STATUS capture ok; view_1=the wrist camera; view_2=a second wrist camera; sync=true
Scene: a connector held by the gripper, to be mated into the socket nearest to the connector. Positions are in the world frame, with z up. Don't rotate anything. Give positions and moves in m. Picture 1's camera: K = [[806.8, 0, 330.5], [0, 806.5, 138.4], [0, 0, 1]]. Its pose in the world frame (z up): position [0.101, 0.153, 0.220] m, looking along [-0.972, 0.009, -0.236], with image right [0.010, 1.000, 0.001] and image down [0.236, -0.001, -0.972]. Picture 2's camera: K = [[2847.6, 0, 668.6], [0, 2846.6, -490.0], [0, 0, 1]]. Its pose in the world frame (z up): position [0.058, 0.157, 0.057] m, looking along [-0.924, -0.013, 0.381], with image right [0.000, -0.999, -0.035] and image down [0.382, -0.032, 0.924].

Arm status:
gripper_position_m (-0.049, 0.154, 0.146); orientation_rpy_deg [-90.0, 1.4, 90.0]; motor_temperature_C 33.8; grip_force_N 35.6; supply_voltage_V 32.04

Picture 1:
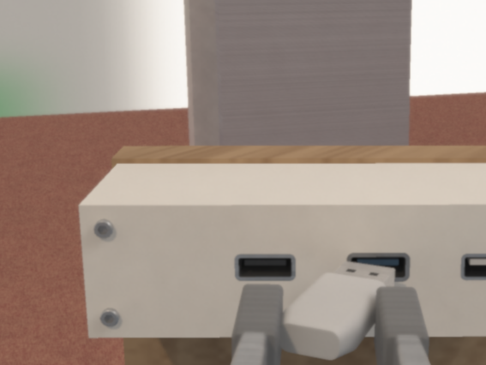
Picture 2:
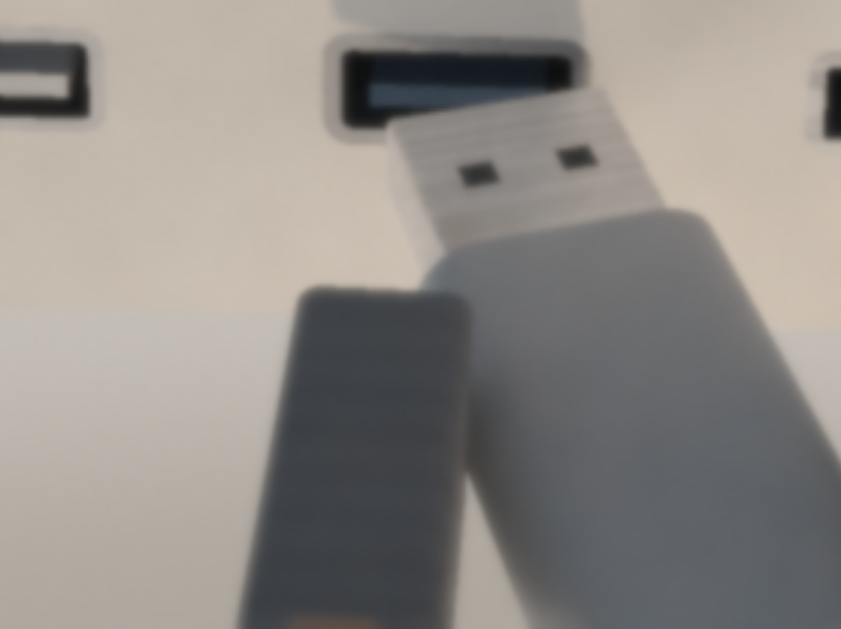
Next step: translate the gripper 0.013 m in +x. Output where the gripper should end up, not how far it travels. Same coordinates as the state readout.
(-0.036, 0.154, 0.146)
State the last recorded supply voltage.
32.04 V
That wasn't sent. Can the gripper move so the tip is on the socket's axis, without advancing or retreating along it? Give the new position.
(-0.049, 0.156, 0.146)
